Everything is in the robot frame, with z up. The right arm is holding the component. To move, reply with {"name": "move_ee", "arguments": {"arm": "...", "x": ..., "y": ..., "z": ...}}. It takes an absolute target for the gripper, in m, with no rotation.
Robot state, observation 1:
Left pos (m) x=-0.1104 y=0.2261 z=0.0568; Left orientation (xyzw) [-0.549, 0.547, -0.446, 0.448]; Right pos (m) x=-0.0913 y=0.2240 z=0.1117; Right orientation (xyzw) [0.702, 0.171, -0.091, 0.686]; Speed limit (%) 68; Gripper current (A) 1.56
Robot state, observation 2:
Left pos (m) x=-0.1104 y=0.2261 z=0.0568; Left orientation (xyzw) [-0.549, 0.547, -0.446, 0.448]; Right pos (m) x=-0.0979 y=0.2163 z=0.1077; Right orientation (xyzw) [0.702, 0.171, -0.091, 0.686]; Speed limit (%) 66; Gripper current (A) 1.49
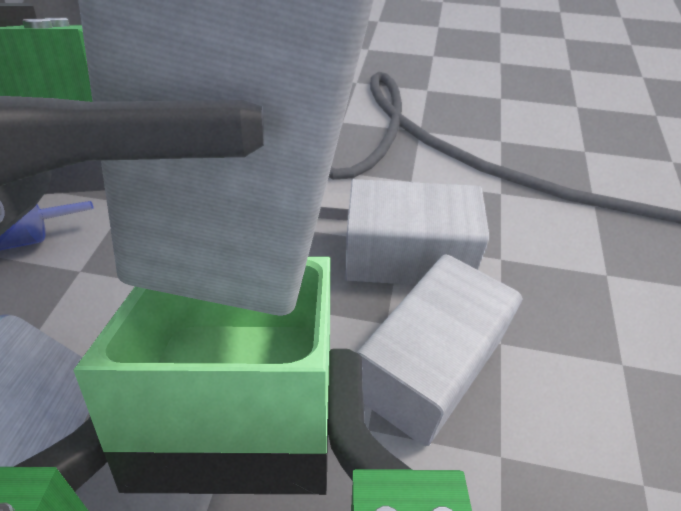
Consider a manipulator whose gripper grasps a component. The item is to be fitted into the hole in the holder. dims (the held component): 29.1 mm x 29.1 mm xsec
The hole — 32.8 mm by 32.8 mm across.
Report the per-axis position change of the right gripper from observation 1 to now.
x=-0.0066 y=-0.0077 z=-0.0040
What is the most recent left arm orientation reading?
[-0.549, 0.547, -0.446, 0.448]
